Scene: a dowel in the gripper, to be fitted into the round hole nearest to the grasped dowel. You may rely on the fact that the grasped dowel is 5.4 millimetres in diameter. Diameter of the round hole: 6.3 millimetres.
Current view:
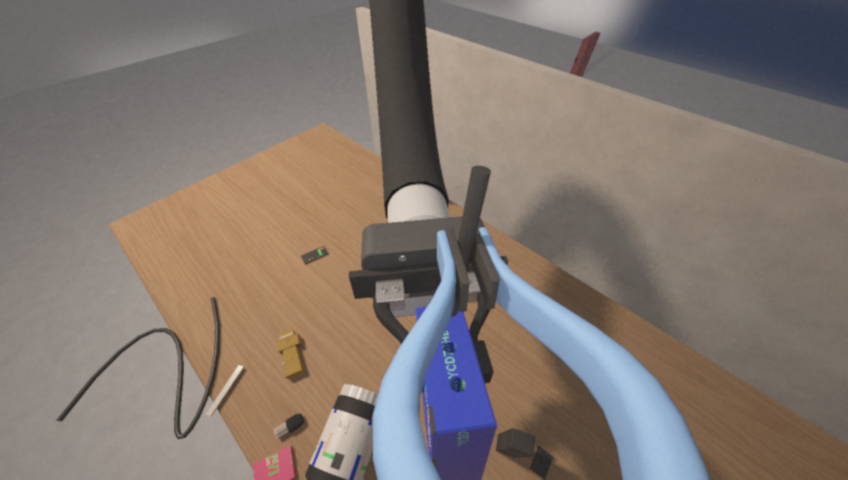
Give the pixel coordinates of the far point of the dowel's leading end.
[451, 306]
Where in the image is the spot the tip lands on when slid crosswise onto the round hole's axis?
[452, 306]
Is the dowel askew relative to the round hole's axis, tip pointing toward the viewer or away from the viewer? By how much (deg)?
away, 3 degrees
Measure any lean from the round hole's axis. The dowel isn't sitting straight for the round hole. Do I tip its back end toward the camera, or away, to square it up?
Away
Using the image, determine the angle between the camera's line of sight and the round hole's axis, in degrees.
34 degrees
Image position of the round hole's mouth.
[450, 346]
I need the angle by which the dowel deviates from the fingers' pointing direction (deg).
87 degrees
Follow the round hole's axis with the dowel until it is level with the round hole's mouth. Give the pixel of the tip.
[449, 351]
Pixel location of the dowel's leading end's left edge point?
[444, 310]
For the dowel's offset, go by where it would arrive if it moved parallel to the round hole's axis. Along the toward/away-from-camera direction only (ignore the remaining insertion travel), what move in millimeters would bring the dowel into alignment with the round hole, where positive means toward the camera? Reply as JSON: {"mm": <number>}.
{"mm": -2.5}
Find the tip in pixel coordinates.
[451, 311]
